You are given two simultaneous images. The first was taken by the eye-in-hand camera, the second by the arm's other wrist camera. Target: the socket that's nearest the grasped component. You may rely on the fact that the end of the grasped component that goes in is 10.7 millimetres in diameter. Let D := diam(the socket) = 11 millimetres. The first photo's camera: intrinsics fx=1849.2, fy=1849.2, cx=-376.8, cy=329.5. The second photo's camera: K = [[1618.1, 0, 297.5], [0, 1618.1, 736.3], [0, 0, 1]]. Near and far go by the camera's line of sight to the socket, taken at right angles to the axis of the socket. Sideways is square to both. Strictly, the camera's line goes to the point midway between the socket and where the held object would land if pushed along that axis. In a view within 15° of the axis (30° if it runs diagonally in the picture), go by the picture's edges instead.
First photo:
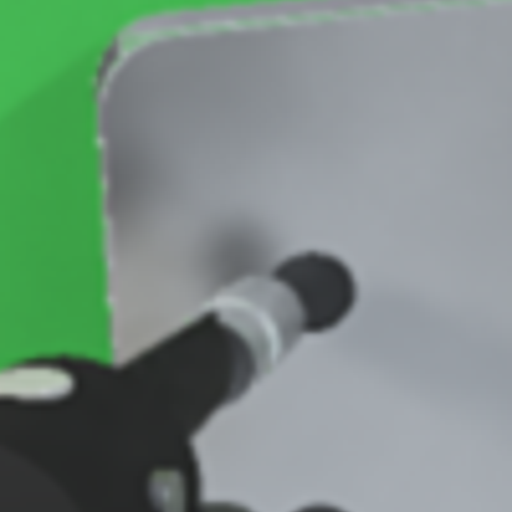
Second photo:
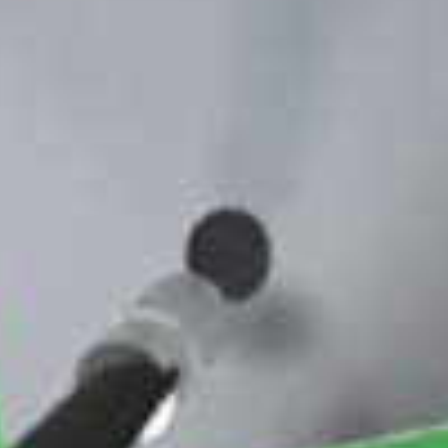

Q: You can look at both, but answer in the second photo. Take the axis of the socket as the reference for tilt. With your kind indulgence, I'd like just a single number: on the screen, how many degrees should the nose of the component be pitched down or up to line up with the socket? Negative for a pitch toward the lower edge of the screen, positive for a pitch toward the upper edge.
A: -22°
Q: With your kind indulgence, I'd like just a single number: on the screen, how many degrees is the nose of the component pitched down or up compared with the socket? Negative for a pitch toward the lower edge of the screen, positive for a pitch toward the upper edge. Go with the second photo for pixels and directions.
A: +22°
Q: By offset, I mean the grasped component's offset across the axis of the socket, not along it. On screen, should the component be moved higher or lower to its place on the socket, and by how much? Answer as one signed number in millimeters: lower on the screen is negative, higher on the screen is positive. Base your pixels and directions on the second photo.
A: +7.4 mm
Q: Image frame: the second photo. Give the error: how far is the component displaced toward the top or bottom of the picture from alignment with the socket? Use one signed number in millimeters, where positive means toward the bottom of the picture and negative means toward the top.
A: +7.4 mm
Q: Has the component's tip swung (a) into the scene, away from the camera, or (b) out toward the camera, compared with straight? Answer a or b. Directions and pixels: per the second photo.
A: a
